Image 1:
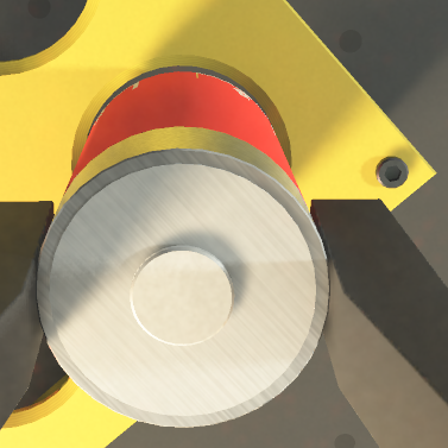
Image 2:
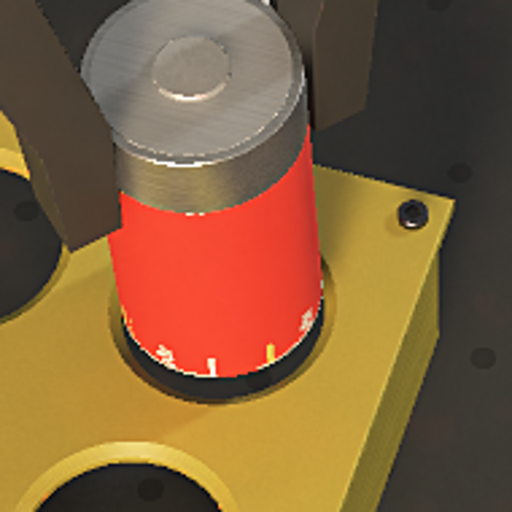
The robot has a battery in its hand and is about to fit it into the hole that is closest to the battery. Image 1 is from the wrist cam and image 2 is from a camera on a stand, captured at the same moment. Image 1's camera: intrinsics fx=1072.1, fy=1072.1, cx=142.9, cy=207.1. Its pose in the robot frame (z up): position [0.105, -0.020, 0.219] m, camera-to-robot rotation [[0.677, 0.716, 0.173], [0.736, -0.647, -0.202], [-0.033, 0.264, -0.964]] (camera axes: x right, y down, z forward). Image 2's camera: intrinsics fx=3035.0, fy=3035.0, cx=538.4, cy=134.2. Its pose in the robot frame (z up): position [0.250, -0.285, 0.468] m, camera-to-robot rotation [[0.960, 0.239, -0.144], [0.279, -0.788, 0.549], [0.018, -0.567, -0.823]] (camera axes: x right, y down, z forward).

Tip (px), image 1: (182,170)
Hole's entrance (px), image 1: (181,165)
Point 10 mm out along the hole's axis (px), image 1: (181,179)
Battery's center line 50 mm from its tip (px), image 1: (182,263)
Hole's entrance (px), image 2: (222,305)
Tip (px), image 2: (221,290)
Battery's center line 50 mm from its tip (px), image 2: (197,114)
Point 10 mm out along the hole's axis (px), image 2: (218,273)
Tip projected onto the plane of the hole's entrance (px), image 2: (223,304)
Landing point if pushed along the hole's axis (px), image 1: (181,164)

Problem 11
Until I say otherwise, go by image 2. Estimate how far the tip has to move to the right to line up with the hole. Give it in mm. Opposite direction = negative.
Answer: -0.1
